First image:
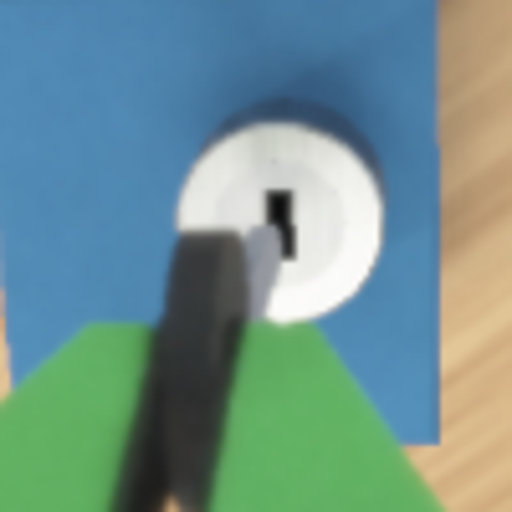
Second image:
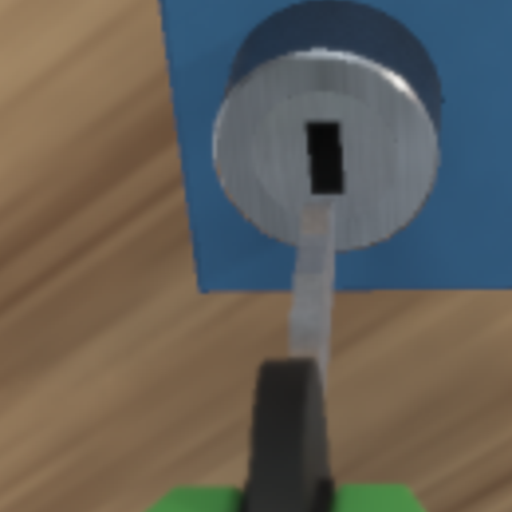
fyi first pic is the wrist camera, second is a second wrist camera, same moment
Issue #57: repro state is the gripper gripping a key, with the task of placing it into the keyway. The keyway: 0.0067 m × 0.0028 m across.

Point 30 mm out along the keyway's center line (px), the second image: (289, 370)
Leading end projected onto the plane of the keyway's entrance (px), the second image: (328, 157)
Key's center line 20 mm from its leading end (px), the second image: (305, 375)
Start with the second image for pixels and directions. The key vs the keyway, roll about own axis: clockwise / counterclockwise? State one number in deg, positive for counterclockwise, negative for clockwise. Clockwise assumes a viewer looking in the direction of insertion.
0
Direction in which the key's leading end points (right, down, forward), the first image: [0.03, -0.20, 0.98]
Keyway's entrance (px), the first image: (279, 224)
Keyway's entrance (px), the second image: (325, 157)
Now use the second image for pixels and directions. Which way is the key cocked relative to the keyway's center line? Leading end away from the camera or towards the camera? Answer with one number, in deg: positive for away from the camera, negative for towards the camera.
-4
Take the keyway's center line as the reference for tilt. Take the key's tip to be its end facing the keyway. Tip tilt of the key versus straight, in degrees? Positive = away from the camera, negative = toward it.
-4°
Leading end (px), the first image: (268, 253)
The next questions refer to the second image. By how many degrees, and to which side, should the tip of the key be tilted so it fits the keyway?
3° to the right
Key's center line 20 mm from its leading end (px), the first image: (238, 317)
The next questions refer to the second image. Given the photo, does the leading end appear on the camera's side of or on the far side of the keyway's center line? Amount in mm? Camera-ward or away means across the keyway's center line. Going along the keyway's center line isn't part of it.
0 mm
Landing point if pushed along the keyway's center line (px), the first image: (276, 224)
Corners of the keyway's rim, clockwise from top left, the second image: (305, 120), (339, 120), (345, 193), (311, 193)
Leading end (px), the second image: (320, 211)
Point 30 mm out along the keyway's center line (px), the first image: (249, 341)
